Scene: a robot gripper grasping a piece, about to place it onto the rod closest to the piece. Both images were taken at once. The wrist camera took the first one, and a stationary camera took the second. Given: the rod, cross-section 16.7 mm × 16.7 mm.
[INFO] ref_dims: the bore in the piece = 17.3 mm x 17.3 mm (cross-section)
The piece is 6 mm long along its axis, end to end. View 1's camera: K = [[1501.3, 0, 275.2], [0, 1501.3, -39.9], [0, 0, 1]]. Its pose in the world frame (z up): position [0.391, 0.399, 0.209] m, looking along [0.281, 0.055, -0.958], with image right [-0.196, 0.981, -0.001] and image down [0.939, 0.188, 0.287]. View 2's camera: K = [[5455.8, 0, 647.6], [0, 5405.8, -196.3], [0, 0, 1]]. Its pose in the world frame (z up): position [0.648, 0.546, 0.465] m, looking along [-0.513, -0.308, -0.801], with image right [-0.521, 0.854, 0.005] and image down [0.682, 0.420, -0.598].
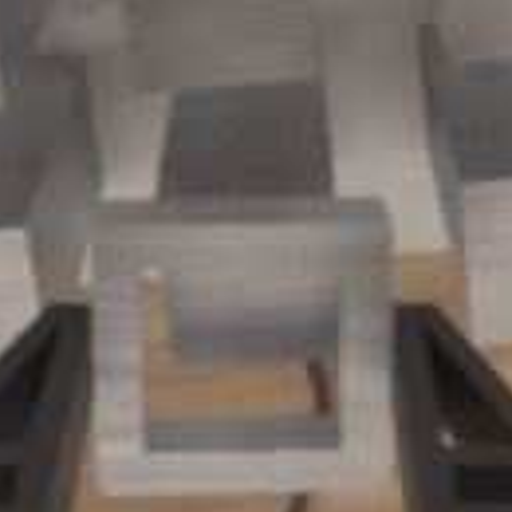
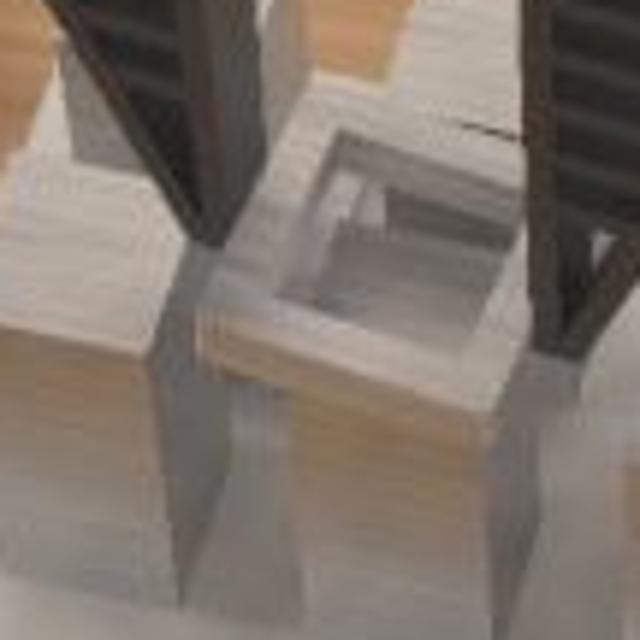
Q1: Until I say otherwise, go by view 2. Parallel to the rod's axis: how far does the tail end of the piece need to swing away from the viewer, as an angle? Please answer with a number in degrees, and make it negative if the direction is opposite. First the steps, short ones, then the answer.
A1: Leading end at [397, 284]
10 mm back along its center line: [398, 214]
If it were straight, that would be at [393, 218]
The difference has a component of 3.3 px away from the viewer
At about 10.61 px/mm, that's 3.3 / 10.61 = 0.3 mm
Its tail end leans asin(0.3 / 10) = 2° that way, so its leading end points toward the viewer
=> -2
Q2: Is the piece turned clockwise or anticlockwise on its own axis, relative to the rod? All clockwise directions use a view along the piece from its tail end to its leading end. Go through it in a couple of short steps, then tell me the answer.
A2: Across its leading end, its midline runs from [251, 236] to [544, 333]
Matched to the rod, that would run from [246, 249] to [549, 319]
So it's rolled about 6° clockwise
=> clockwise
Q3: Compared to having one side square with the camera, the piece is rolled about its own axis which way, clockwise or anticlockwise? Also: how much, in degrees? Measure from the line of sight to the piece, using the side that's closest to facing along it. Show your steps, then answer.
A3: Across its leading end, its midline runs from [251, 236] to [544, 333]
Square to the camera, that would run from [239, 281] to [554, 287]
So it's rolled about 21° clockwise
=> 21 degrees clockwise
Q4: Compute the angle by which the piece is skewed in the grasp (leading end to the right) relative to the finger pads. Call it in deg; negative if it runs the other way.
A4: -2
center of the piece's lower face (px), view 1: [242, 328]
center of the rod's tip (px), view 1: [251, 286]
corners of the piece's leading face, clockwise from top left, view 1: [95, 197], [386, 194], [381, 453], [103, 457]
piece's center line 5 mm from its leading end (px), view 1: [242, 356]
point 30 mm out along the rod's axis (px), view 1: [245, 488]
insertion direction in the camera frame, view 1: [0.00, -0.29, 0.96]
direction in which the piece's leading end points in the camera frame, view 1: [-0.03, -0.24, 0.97]
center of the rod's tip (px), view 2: [410, 322]
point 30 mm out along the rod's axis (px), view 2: [399, 120]
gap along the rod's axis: 6.4 mm
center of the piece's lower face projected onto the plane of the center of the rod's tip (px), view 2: [399, 325]
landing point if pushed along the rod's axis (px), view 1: [243, 292]
